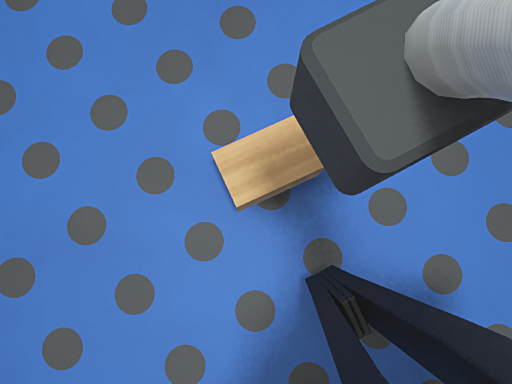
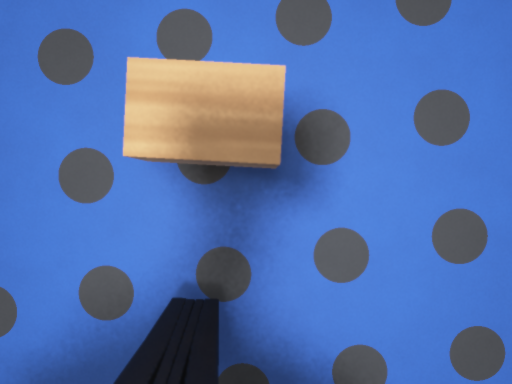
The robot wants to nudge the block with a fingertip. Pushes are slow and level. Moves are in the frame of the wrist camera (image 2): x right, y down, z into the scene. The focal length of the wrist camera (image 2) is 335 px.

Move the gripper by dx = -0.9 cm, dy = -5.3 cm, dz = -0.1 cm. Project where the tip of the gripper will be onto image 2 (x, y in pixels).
(163, 140)

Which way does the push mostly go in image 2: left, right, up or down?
up

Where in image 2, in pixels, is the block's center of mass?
(209, 118)

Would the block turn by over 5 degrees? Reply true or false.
true

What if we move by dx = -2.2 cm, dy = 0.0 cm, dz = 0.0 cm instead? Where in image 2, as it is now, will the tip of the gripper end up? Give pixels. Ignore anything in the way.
(120, 319)
